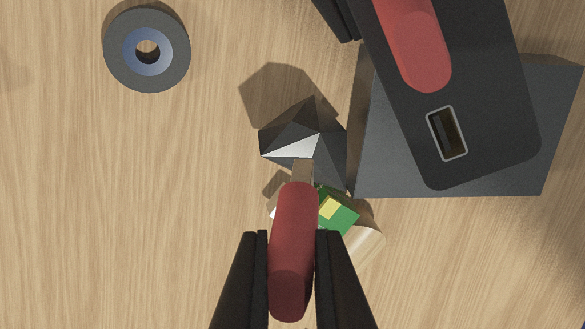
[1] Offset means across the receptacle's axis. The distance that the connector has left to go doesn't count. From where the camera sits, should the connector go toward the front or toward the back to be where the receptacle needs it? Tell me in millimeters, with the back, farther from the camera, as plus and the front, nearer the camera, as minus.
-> -4 mm

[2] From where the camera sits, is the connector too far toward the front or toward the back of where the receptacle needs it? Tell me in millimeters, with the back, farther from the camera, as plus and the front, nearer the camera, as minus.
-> +4 mm

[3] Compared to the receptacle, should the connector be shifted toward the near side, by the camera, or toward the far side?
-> Toward the near side, 4 mm.

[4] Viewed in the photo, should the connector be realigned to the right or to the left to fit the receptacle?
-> Right

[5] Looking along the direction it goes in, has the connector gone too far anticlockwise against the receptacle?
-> No

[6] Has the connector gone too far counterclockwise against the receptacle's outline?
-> No

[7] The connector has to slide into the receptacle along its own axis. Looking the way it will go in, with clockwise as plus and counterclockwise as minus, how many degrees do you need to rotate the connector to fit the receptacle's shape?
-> -26°

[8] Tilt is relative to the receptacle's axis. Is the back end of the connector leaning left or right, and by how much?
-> Left, 5°
